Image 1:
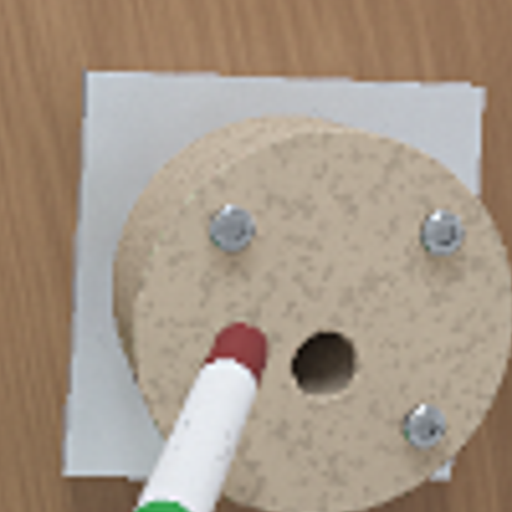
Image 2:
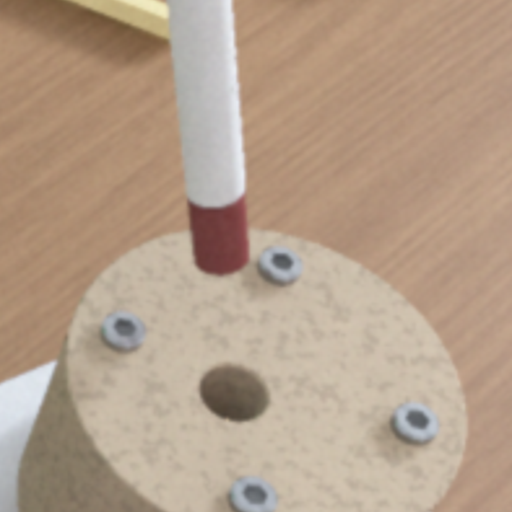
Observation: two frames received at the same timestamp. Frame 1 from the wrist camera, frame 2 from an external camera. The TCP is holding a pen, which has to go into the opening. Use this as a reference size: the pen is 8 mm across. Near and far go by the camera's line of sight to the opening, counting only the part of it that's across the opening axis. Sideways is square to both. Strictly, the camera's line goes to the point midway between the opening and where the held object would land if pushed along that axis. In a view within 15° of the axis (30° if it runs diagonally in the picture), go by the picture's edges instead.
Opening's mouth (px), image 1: (325, 365)
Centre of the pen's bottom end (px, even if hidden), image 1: (242, 347)
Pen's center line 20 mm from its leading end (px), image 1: (218, 406)
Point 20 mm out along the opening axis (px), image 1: (358, 398)
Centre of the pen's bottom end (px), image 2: (222, 262)
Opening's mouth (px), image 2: (233, 392)
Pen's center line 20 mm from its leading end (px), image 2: (212, 158)
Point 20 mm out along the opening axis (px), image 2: (275, 312)
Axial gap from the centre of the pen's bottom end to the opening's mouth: 11.1 mm
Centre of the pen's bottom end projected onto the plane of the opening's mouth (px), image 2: (201, 306)
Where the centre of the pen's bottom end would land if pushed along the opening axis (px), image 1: (229, 330)
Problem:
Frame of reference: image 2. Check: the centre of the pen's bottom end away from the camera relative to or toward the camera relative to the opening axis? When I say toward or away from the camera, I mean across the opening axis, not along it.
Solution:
Away
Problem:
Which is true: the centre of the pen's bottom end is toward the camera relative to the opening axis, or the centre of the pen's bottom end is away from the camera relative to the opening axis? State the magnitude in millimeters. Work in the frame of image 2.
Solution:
12.5 mm away
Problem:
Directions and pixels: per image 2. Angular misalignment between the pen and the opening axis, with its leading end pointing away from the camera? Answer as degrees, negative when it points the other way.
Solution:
-1
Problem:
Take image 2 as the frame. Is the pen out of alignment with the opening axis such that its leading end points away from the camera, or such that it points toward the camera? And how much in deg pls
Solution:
1 degree toward
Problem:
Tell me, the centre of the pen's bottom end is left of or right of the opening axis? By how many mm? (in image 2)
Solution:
9.7 mm left
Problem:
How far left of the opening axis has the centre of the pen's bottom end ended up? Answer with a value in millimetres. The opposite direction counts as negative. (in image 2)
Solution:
9.7
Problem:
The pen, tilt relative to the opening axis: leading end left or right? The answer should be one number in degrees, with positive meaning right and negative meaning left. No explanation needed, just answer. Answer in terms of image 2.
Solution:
21
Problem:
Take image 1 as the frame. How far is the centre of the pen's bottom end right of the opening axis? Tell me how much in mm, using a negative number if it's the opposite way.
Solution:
-14.8
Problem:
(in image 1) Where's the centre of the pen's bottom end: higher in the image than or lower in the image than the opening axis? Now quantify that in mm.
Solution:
5.6 mm higher
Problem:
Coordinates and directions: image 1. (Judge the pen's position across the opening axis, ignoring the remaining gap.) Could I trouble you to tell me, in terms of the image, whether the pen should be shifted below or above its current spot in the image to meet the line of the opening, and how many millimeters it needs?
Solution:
Below, 5.6 mm
